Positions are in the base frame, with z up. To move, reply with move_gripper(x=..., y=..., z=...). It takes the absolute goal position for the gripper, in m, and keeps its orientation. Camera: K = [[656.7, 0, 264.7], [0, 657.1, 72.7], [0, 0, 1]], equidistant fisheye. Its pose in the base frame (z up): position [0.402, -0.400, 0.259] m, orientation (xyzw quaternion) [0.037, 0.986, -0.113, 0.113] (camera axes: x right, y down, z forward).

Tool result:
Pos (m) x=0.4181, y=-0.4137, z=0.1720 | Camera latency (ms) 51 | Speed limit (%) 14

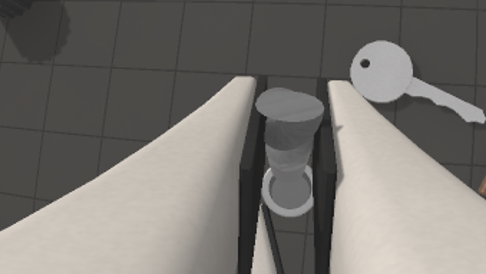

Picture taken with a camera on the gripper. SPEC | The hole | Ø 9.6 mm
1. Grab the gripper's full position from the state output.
x=0.4181, y=-0.4137, z=0.1720

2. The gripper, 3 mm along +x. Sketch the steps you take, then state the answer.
Now at x=0.4181, y=-0.4137, z=0.1720
Move by x=0.0030, y=0.0000, z=0.0000
x: 0.4181 + 0.0030 = 0.4211
y: -0.4137 + 0.0000 = -0.4137
z: 0.1720 + 0.0000 = 0.1720
Answer: move_gripper(x=0.4211, y=-0.4137, z=0.1720)

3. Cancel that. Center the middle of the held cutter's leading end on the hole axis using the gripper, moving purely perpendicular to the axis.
move_gripper(x=0.4178, y=-0.4092, z=0.1719)
